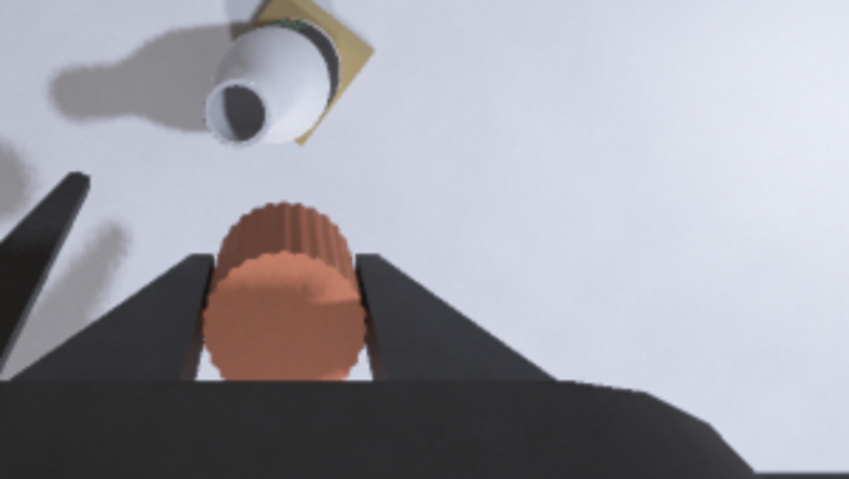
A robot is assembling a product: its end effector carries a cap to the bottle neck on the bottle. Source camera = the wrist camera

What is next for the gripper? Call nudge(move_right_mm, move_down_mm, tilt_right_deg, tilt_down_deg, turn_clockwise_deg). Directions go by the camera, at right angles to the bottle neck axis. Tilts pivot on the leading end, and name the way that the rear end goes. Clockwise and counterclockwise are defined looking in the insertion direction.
nudge(-17.8, -16.9, -10, 2, 0)
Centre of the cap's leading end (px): [284, 266]
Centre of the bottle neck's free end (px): [237, 113]
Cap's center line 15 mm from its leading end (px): [284, 297]
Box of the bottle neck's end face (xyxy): [203, 78, 271, 148]
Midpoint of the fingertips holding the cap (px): [284, 273]
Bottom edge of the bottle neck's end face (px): [237, 148]
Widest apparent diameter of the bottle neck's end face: 70 px
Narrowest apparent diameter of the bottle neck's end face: 67 px
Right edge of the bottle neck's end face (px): [271, 114]
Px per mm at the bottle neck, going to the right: 4.7
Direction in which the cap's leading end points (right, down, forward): [-0.01, -0.27, 0.96]
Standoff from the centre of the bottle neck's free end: 45.2 mm
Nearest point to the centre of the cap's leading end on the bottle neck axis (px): [176, 163]
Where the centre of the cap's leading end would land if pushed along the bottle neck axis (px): [321, 195]
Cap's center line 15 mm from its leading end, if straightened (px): [267, 300]
